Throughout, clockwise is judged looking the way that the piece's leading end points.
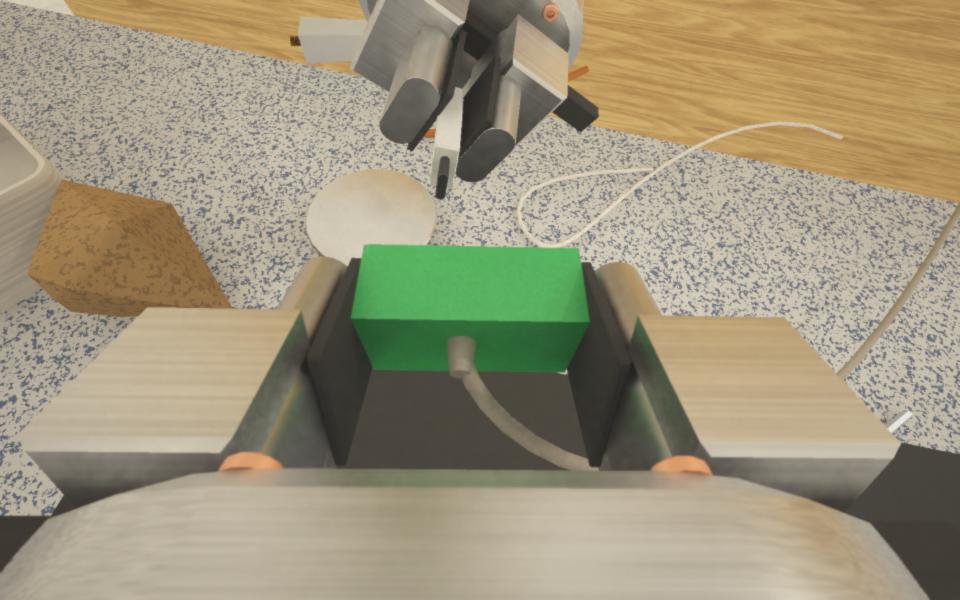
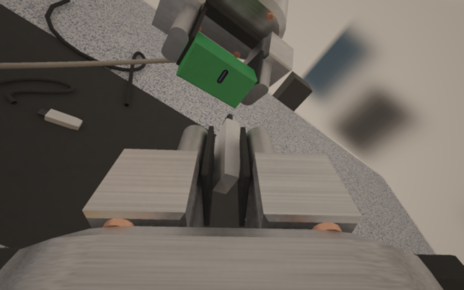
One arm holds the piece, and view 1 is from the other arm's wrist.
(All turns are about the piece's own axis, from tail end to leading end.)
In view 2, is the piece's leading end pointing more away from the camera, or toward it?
away
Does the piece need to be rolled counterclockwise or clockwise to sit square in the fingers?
counterclockwise
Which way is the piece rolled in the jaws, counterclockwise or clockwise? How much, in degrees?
23.0° clockwise
